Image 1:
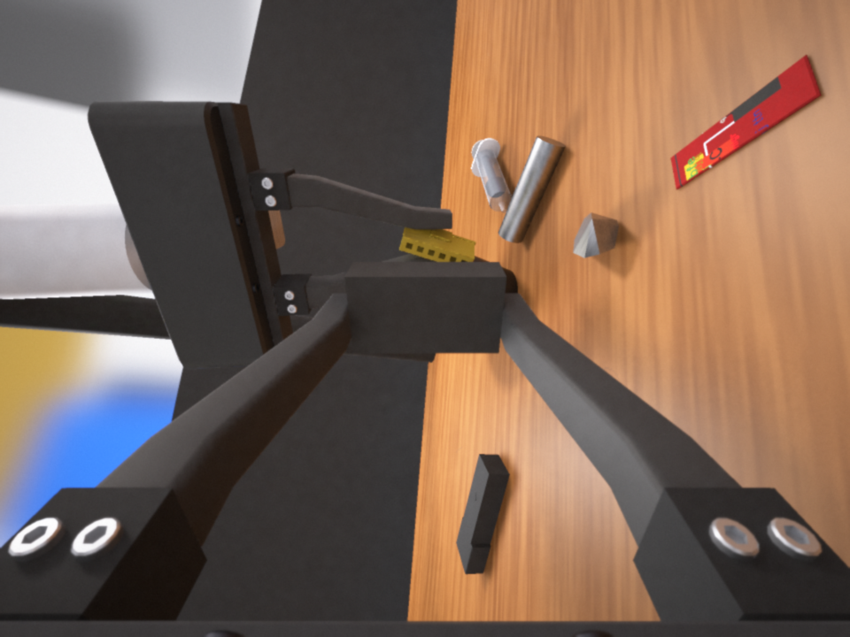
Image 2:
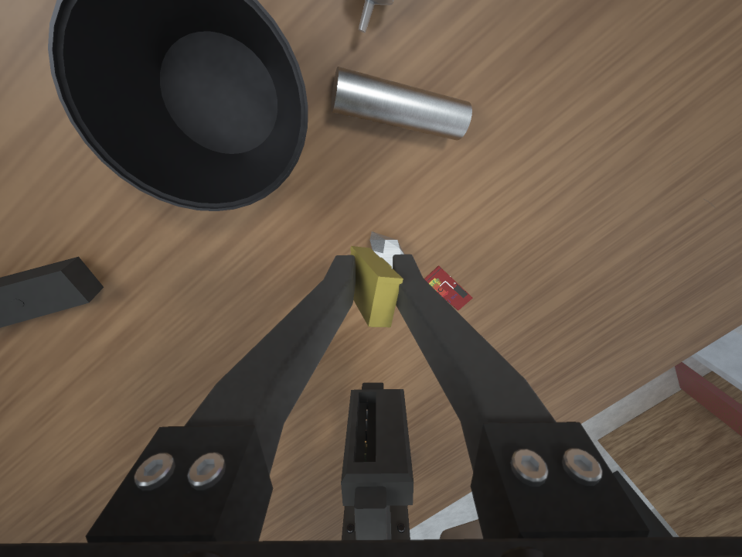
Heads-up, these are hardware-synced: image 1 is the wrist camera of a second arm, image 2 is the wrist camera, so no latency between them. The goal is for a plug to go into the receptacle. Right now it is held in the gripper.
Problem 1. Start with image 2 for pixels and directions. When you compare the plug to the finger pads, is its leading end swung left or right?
Left
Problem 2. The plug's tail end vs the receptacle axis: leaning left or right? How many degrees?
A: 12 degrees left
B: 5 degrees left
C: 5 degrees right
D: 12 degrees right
D
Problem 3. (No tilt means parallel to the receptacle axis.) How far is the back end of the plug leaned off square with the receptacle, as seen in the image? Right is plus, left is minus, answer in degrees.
12°
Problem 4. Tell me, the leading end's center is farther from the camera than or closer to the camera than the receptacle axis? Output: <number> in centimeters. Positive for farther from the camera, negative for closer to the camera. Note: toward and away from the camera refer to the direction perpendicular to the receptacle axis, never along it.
0.26
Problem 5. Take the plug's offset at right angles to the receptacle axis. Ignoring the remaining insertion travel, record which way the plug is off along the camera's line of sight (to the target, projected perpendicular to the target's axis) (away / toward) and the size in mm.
Away, 2.6 mm
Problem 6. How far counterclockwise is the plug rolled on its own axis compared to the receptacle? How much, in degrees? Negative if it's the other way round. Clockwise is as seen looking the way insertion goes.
17
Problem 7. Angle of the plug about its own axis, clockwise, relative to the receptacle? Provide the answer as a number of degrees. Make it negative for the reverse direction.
-17
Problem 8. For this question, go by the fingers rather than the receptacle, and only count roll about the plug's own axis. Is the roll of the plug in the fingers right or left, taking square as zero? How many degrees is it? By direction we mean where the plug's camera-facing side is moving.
18 degrees right
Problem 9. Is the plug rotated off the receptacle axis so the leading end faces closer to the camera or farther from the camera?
Closer
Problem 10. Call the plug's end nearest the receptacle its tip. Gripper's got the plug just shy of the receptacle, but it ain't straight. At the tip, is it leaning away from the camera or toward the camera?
Toward
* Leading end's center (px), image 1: (436, 254)
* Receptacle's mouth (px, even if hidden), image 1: (431, 309)
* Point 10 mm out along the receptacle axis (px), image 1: (431, 298)
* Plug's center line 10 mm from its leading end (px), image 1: (438, 245)
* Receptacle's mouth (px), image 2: (366, 422)
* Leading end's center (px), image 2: (365, 304)
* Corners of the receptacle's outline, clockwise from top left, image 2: (358, 392), (376, 391), (375, 461), (353, 462)
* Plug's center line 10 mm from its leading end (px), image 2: (369, 281)
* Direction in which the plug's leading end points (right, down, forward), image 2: [-0.18, 0.94, 0.27]
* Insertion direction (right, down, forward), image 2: [0.02, 0.93, 0.37]
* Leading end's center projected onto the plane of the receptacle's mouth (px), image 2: (368, 418)
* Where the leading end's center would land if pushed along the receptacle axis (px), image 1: (438, 306)
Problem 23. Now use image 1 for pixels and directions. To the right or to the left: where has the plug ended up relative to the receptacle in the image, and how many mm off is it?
To the right, 2.7 mm
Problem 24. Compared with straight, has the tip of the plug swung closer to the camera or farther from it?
farther
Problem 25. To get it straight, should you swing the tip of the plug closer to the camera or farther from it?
closer
